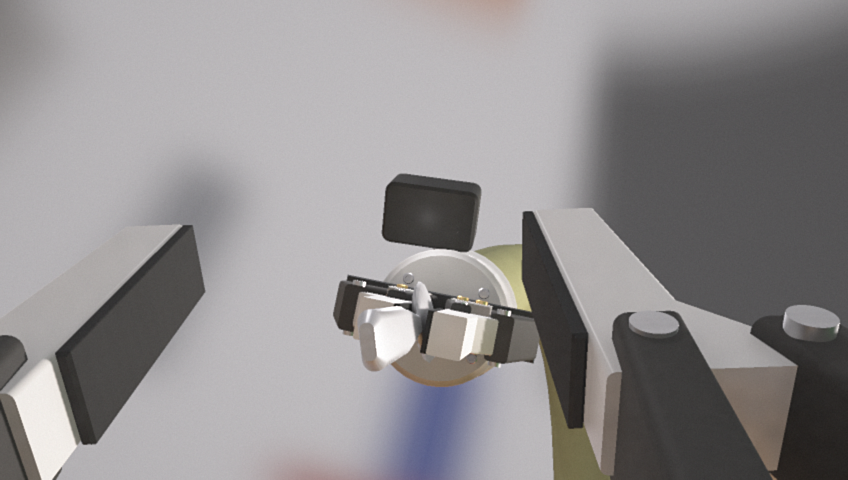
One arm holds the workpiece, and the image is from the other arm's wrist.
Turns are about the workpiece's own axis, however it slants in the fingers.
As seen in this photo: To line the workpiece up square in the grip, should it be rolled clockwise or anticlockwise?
clockwise
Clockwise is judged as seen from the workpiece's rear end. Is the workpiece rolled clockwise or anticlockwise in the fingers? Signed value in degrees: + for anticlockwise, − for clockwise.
-19.2
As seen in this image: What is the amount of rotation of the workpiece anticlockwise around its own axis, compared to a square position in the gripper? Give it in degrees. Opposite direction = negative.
19.2
